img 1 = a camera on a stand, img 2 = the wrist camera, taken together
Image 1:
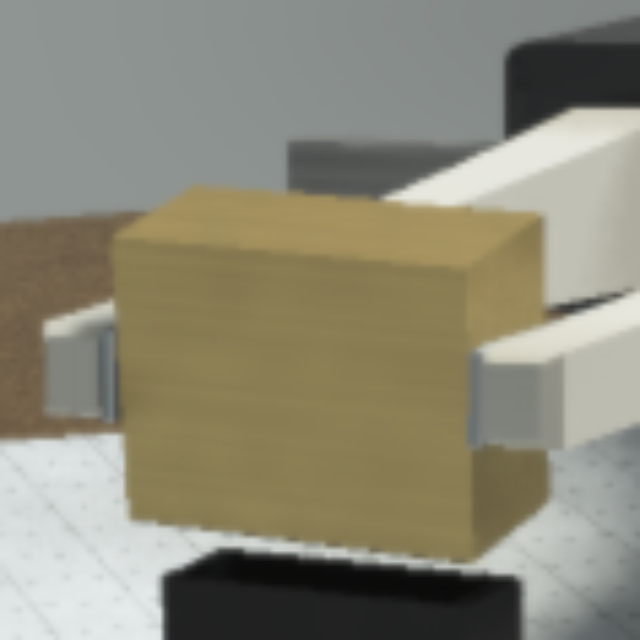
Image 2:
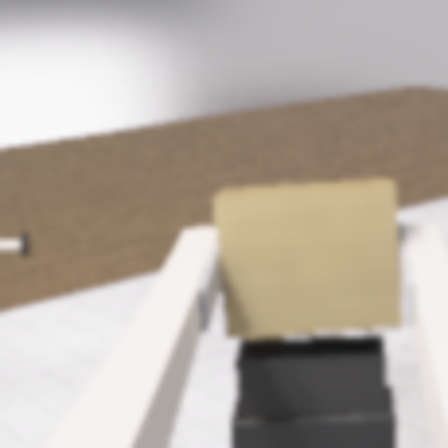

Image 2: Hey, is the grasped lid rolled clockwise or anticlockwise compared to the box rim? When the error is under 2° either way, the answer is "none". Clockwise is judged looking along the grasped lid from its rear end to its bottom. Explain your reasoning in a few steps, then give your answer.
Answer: Across its bottom, its midline runs from (229, 330) to (401, 319)
Matched to the box rim, that would run from (229, 330) to (401, 319)
So it's rolled about 0°
Answer: none
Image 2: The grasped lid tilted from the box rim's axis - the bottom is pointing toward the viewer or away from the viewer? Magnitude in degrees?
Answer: toward, 7°
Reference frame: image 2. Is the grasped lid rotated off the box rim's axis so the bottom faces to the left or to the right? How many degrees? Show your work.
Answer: Bottom at (315, 324)
20 mm back along its center line: (308, 216)
If it were straight, that would be at (311, 219)
The difference has a component of 2.8 px to the left
At about 5.59 px/mm, that's 2.8 / 5.59 = 0.5 mm
Its rear end leans asin(0.5 / 20) = 1° that way, so its bottom points to the right
Answer: right, 1°
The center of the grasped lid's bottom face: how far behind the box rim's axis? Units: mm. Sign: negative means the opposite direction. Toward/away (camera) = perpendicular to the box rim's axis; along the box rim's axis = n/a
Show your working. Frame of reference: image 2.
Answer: Image 2: bottom at (315, 324), box rim at (311, 346)
Image 1: bottom at (336, 513), box rim at (339, 576)
Let g be the gap along the axis, d the offset away from image 2's camera, and s the offset to the right in image 2
s ≈ 1.0 mm
In image 2 it looks 4.0 mm out along the axis: 0.93 g + 0.37 d = 4.0
In image 1 it looks 5.3 mm out along the axis: 0.97 g - 0.23 d + 0.1 s = 5.3
Solving: g = 5.0 mm, d = -1.7 mm
Answer: -1.7
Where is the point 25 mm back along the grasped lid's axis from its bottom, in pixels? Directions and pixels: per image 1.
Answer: (325, 227)
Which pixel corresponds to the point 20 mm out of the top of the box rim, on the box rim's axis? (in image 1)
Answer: (337, 341)
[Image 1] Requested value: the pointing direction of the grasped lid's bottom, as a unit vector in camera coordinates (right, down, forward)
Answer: [0.12, 0.91, 0.40]
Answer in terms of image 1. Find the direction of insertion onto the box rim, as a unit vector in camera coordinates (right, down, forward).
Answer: [0.07, 0.96, 0.29]
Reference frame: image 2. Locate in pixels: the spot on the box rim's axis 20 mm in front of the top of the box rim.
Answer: (306, 243)
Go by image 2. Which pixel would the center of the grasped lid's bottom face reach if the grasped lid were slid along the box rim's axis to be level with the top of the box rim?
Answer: (316, 349)
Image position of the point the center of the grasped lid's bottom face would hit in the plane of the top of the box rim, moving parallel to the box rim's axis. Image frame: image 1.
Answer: (337, 570)
